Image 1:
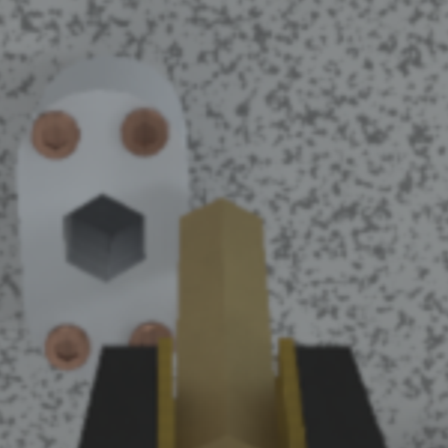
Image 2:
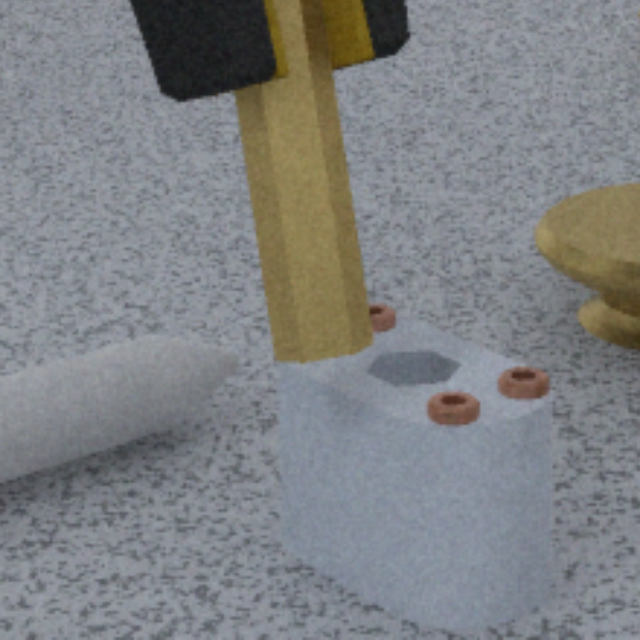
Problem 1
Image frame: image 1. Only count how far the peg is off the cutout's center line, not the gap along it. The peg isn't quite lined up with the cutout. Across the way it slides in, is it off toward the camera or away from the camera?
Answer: toward
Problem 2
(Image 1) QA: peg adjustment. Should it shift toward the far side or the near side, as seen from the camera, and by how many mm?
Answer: Far side, 2.2 mm
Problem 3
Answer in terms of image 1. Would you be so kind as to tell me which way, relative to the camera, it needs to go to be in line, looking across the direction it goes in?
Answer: Away from the camera
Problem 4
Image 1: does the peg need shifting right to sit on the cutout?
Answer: no
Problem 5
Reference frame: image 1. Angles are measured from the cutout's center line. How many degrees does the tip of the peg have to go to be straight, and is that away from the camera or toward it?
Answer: 15°, away from the camera
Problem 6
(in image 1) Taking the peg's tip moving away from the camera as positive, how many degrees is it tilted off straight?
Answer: -15°
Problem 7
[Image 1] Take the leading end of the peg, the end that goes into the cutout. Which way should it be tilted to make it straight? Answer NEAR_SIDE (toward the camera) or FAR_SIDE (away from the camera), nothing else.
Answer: FAR_SIDE
